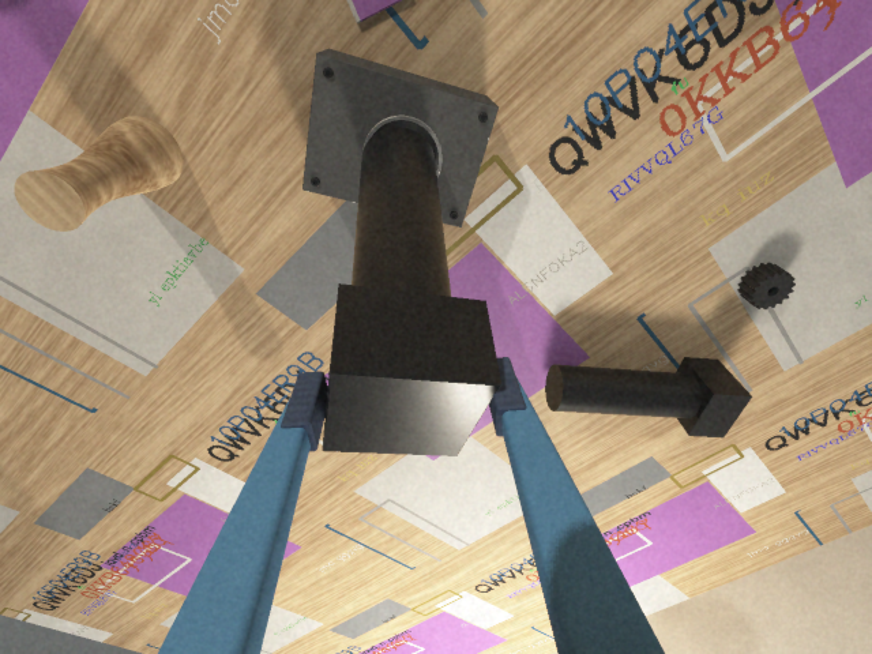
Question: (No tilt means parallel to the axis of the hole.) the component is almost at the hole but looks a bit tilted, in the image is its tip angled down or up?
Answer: its tip is angled up.
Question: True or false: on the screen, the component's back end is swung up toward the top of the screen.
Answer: False
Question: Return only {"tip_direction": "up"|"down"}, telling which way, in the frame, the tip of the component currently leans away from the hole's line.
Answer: {"tip_direction": "up"}
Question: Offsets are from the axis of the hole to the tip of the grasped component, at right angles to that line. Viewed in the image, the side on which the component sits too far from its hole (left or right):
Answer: Left
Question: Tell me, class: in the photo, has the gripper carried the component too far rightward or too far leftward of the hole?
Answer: It has carried it too far leftward.
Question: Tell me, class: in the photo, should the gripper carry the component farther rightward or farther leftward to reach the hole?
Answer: It should carry it farther rightward.
